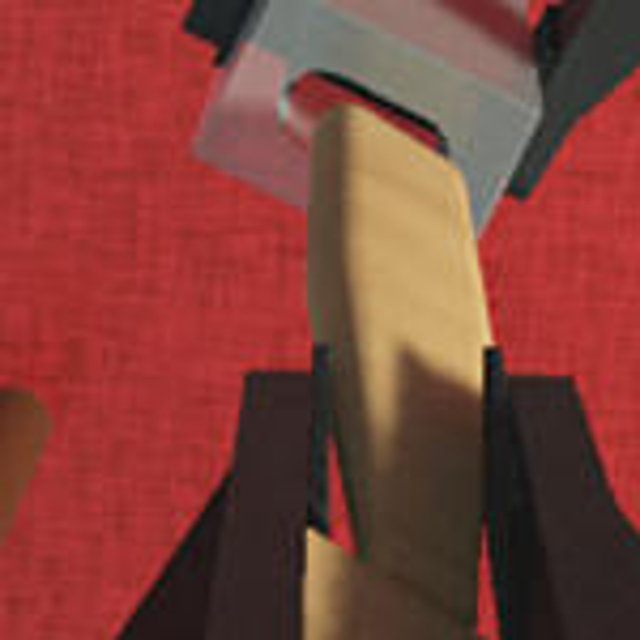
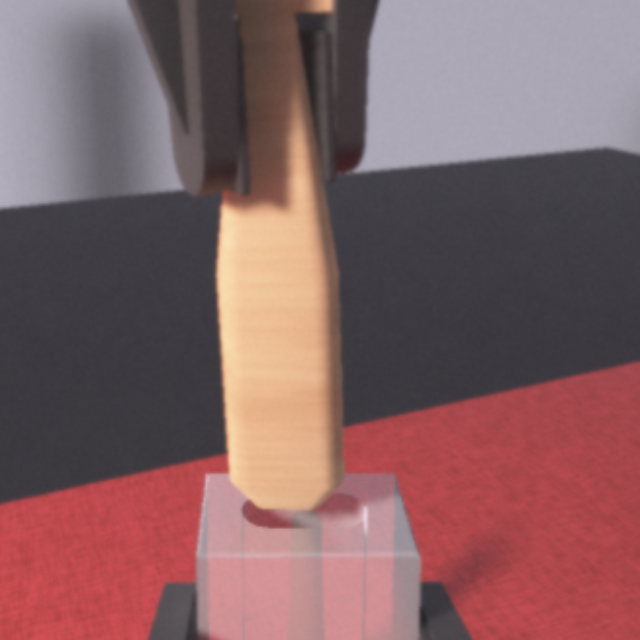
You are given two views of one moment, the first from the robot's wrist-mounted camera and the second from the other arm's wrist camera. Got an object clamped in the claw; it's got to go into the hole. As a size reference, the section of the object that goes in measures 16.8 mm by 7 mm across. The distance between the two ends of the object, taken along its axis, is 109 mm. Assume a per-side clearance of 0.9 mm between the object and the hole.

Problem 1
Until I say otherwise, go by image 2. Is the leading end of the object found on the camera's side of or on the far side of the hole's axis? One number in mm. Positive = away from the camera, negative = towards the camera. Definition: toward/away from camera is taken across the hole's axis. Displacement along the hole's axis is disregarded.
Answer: -0.4
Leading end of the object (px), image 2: x=288, y=500

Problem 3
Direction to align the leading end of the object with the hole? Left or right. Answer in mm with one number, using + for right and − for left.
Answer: 2.4

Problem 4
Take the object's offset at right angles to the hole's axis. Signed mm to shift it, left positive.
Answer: -2.4 mm
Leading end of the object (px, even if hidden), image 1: x=386, y=149
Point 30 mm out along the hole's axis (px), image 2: x=305, y=316
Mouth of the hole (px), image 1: x=364, y=134
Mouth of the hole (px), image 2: x=304, y=509
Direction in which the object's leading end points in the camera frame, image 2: [0.05, 0.98, 0.20]

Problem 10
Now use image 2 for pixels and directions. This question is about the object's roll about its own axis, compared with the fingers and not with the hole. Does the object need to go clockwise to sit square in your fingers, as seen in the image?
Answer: No

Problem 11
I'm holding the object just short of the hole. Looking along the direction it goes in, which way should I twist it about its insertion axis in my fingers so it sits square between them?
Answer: Counterclockwise
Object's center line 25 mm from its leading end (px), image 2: x=280, y=342

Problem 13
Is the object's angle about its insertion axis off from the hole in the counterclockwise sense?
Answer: No.
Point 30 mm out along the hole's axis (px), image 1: x=349, y=278
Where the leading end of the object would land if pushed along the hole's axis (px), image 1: x=387, y=142

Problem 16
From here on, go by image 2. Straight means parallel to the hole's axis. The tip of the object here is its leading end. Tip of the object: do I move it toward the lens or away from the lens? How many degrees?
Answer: Toward the lens, 2°

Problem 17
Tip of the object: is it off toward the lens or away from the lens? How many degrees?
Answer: Away from the lens, 2°
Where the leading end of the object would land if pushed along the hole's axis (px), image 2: x=288, y=511
